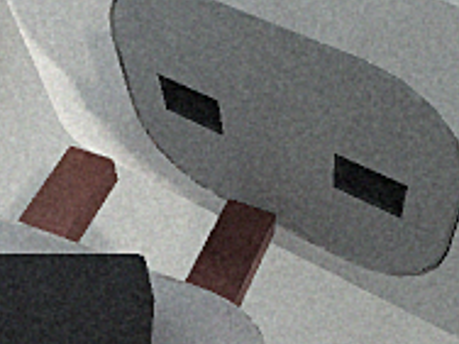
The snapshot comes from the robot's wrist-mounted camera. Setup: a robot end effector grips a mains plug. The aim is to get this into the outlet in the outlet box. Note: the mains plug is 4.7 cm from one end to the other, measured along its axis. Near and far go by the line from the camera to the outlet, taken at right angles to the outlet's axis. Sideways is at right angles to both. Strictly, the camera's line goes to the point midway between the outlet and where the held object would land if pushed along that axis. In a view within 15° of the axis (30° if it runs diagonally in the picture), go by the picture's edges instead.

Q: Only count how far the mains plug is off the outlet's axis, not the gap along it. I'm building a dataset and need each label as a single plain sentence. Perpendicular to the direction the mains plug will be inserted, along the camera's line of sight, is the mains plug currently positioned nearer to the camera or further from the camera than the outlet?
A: It is positioned further from the camera.

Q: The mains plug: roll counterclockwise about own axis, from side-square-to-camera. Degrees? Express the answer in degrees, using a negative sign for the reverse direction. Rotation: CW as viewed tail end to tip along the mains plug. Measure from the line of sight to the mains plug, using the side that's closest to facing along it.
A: 21.7

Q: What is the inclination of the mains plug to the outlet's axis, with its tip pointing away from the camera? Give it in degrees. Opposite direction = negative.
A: 8.4

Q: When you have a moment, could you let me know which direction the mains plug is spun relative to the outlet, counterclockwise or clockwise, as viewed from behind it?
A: Clockwise

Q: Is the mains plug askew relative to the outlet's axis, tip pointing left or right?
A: left

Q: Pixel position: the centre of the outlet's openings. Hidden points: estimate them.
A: [275, 144]

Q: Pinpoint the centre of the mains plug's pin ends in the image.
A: [172, 186]

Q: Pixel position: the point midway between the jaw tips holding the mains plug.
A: [71, 334]

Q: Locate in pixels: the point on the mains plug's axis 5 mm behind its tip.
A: [155, 215]

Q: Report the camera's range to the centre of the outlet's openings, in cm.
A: 7.8 cm

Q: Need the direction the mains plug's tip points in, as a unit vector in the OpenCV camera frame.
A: [0.37, -0.79, 0.49]

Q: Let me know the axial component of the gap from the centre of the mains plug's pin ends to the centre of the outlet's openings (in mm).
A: 3 mm

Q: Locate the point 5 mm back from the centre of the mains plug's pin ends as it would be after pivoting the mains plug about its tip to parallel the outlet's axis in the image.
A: [149, 214]

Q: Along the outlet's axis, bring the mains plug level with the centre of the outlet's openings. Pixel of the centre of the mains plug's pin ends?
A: [185, 171]

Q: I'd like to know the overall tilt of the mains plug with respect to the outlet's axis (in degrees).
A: 11.5 degrees
